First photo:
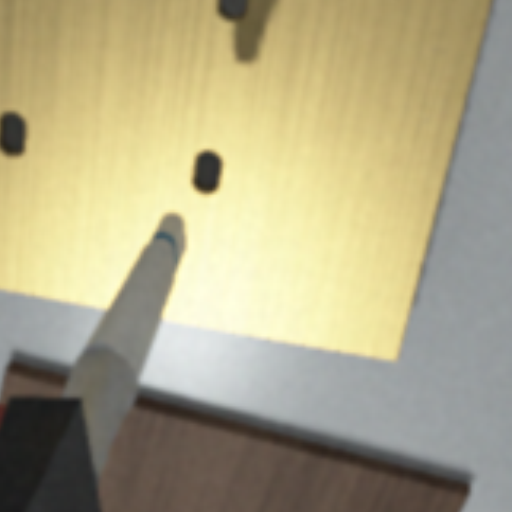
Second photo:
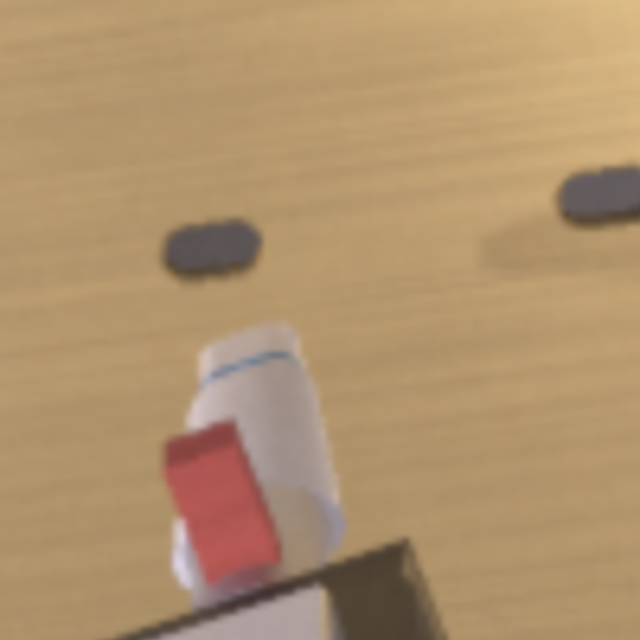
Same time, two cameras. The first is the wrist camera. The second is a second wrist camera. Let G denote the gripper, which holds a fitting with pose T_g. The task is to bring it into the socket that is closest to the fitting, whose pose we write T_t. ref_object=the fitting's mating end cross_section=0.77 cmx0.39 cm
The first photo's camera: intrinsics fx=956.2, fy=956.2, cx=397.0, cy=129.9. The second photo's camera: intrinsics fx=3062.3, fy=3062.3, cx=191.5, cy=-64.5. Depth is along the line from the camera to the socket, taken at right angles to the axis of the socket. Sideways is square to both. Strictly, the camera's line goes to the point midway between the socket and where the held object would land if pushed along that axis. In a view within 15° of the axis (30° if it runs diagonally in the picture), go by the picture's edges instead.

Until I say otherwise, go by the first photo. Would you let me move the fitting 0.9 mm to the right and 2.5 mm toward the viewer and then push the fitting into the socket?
No. That move goes the wrong way. Twist the fitting 12° clockwise, as seen from its tail end. Shift the fitting 0.9 mm to the right and 2.5 mm away from the viewer. Then slide it straight in.
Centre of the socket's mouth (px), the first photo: (207, 172)
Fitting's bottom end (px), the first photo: (174, 232)
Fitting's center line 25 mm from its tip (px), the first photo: (128, 331)
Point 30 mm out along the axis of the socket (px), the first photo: (168, 263)
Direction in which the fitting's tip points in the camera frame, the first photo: [0.03, -0.41, 0.91]
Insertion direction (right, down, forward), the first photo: [0.01, -0.41, 0.91]
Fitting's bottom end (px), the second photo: (250, 353)
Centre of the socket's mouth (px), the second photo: (213, 251)
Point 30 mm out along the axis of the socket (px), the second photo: (217, 385)
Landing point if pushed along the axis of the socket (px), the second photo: (244, 243)
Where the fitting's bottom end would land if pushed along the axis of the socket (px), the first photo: (207, 159)
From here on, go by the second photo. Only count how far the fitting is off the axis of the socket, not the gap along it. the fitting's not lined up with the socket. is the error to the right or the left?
to the right
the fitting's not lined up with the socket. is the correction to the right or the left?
to the left
